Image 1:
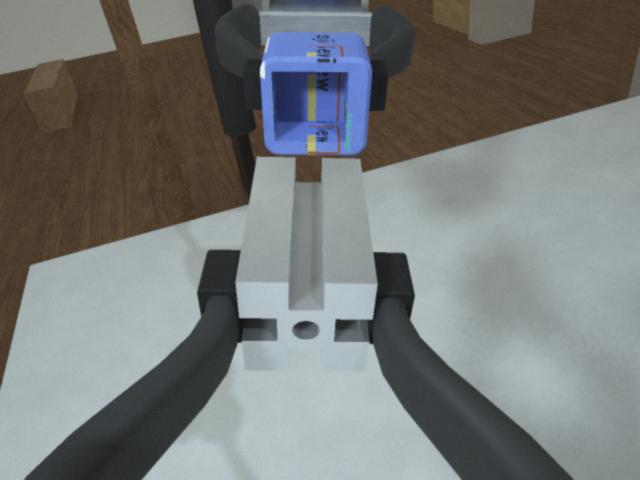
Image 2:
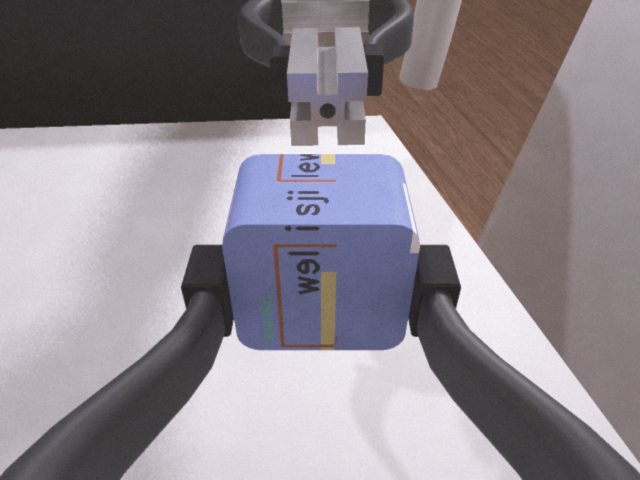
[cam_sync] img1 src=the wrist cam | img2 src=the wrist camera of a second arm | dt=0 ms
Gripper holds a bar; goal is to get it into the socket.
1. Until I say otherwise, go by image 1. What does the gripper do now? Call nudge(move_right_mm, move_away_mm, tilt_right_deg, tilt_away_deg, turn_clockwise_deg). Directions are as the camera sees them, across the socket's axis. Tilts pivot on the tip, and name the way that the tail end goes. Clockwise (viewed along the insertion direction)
nudge(0.2, 0.0, 0, 0, -1)
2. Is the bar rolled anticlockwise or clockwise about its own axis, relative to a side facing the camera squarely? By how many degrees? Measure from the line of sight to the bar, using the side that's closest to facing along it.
0°
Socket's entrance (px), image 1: [310, 108]
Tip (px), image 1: [308, 200]
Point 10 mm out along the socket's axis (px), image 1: [309, 119]
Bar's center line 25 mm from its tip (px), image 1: [307, 252]
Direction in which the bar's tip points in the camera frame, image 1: [-0.01, -0.64, 0.77]
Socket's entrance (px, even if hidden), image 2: [329, 213]
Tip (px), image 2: [327, 111]
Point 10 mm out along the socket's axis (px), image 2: [328, 194]
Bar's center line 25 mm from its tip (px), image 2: [327, 85]
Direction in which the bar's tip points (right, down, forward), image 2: [0.00, 0.65, -0.76]
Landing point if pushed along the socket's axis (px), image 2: [330, 213]
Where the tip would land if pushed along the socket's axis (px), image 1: [309, 108]
